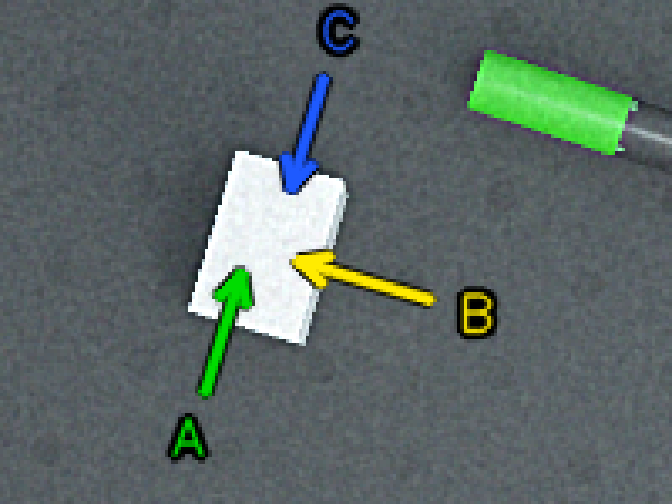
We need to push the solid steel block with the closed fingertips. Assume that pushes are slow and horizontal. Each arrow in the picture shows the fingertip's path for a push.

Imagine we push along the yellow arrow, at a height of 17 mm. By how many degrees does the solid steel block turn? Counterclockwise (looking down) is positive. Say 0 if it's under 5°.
0
